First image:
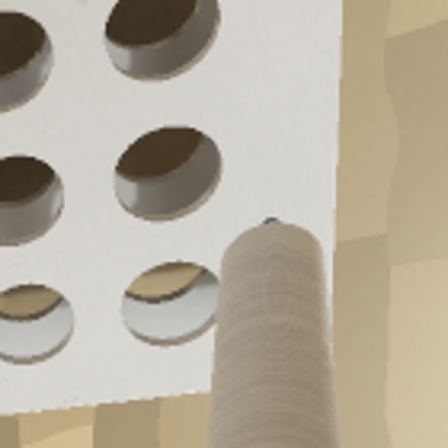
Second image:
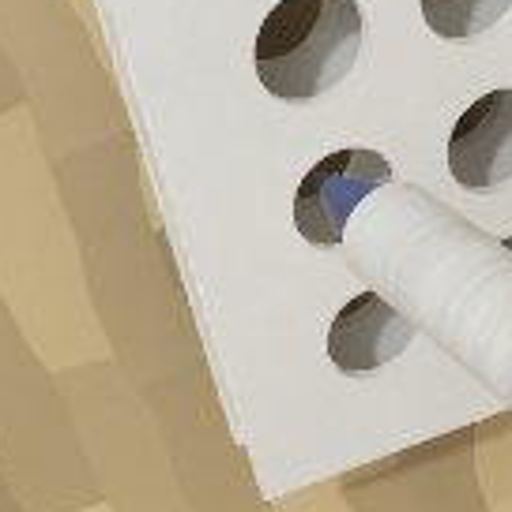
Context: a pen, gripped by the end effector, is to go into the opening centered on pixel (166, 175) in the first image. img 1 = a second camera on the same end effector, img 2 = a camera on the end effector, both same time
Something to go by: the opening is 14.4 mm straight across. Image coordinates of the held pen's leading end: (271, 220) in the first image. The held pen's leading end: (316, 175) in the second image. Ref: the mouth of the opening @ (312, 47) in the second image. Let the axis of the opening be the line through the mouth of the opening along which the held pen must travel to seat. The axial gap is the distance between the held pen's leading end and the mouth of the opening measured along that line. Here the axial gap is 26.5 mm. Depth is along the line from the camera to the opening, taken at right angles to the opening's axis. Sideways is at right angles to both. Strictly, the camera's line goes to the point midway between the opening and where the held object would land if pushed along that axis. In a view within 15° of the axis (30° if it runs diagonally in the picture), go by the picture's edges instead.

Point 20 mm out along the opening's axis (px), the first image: (186, 229)
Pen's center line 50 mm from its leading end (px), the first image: (271, 408)
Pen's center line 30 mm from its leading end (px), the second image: (474, 299)
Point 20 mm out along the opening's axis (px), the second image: (369, 105)
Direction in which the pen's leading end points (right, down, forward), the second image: [-0.38, -0.56, 0.73]
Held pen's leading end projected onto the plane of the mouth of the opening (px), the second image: (247, 91)
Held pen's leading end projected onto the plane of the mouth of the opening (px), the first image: (234, 147)
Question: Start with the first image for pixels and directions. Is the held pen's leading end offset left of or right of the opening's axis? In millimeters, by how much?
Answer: Right, 9.0 mm
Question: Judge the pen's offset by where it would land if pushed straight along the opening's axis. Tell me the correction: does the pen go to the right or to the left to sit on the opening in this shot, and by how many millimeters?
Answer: To the left, 9.0 millimeters
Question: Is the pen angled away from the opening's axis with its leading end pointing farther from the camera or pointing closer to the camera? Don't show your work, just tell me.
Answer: Farther
